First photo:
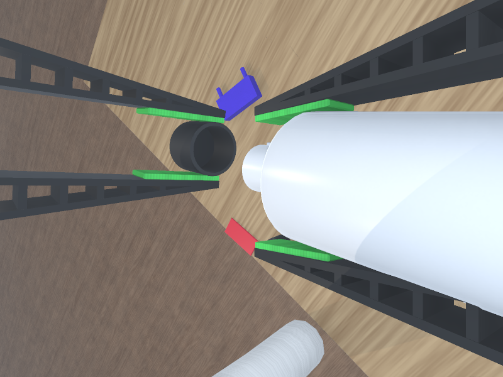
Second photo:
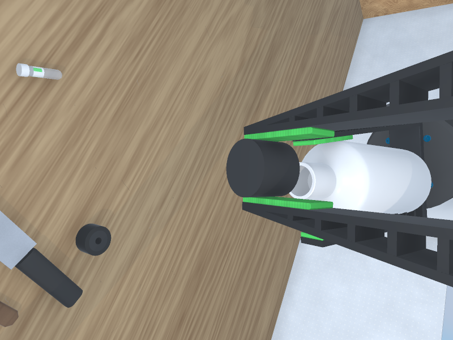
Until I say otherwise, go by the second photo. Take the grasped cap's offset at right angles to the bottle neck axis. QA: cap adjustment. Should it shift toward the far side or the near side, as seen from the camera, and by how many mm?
Far side, 7.5 mm
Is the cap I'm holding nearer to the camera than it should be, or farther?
It's nearer than it should be.
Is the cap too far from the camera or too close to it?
Too close to the camera, by 7.5 mm.
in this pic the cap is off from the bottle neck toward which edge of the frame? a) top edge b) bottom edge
a
